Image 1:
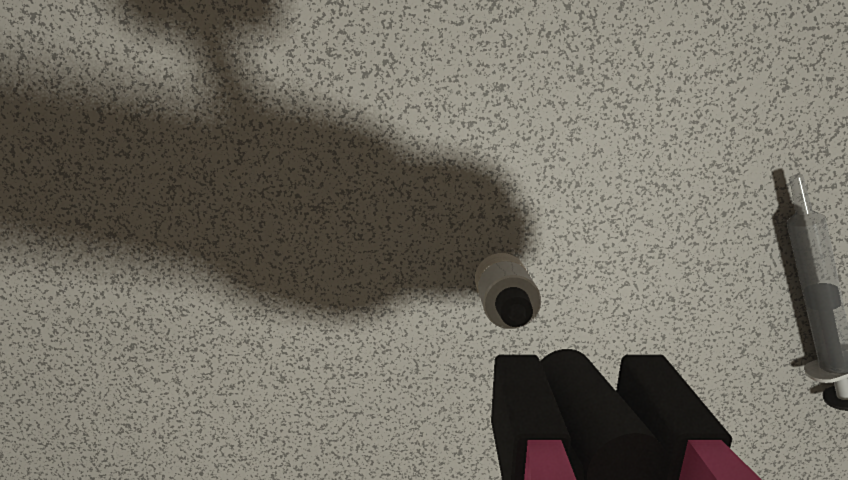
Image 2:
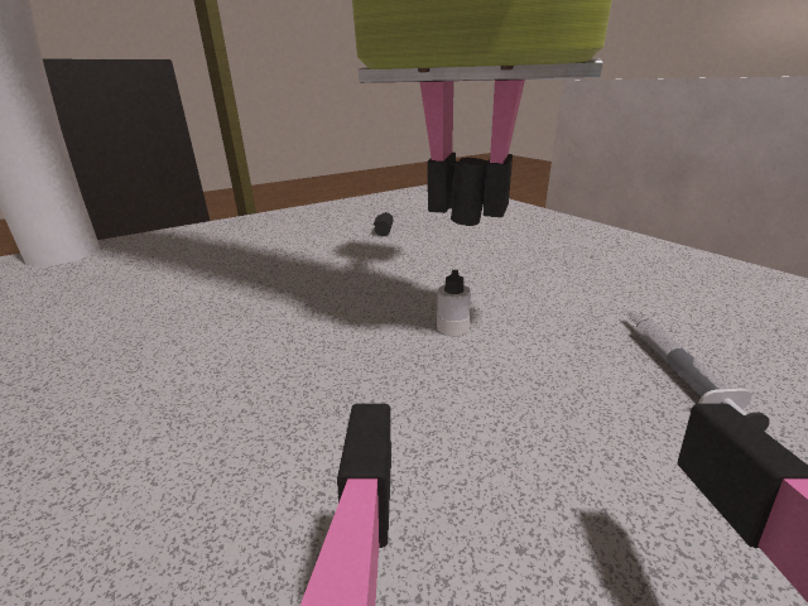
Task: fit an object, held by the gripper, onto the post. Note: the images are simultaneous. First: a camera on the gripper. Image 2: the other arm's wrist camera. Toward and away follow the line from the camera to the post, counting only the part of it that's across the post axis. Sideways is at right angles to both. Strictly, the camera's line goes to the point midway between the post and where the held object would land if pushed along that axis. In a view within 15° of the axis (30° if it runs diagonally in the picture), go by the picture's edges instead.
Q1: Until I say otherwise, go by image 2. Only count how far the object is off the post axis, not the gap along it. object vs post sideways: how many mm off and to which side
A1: 4.2 mm, right
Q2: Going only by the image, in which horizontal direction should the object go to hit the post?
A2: Leftward
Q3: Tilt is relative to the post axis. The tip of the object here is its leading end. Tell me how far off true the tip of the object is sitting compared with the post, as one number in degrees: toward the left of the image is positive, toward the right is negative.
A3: 6.5°
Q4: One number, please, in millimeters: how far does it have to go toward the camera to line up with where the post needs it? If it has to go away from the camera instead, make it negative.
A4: -2.7 mm
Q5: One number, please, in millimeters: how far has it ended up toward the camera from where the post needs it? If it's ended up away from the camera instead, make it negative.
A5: +2.7 mm
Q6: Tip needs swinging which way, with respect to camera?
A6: Toward the camera.
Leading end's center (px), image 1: x=561, y=376
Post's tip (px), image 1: x=519, y=318
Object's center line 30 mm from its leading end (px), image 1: x=625, y=466
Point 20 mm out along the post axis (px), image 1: x=534, y=350
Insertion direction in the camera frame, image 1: [0.00, -0.26, 0.97]
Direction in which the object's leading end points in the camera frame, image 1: [-0.12, -0.29, 0.95]
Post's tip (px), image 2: x=455, y=270
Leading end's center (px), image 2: x=465, y=220
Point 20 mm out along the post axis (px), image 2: x=456, y=236
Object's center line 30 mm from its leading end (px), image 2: x=475, y=162
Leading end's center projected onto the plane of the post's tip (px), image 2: x=462, y=272
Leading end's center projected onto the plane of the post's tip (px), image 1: x=534, y=323
